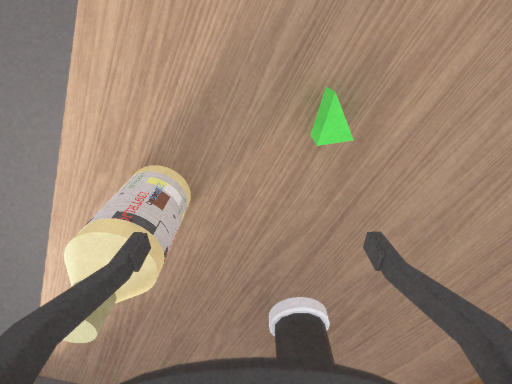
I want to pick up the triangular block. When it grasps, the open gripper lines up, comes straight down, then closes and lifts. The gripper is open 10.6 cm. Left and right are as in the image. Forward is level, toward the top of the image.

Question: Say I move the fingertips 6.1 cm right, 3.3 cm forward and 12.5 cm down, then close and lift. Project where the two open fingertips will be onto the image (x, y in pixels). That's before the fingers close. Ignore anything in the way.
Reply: (266, 113) and (389, 113)

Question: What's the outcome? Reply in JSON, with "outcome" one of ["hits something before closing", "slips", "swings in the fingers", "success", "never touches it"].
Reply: {"outcome": "success"}

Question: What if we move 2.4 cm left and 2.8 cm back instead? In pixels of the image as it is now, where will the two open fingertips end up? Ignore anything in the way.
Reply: (117, 279) and (309, 278)

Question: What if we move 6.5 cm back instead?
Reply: (172, 320) and (341, 319)
